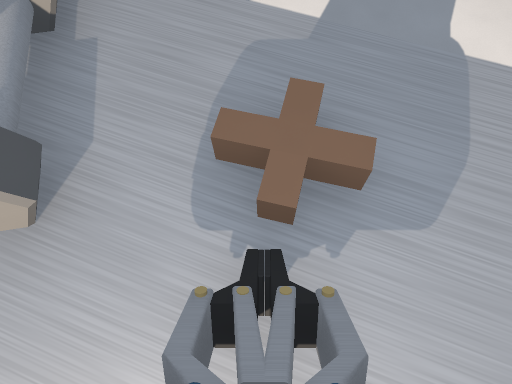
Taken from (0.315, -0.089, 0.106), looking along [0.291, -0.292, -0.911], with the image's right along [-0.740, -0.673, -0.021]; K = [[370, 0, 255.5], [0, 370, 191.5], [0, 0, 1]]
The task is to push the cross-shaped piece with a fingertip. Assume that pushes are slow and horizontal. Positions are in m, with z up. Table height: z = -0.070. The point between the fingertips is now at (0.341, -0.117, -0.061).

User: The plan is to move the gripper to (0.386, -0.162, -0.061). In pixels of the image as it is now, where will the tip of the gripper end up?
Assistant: (257, 147)

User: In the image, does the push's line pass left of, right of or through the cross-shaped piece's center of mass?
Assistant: Left of it

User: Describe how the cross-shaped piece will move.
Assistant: It slides, and turns clockwise by about 25° (seen from above).

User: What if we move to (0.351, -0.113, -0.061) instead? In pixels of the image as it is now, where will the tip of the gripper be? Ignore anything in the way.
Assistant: (240, 260)

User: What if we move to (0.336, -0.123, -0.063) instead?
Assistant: (279, 266)

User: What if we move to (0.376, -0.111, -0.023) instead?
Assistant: (185, 194)

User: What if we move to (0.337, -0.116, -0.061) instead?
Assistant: (267, 275)

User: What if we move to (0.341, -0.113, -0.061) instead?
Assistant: (257, 275)
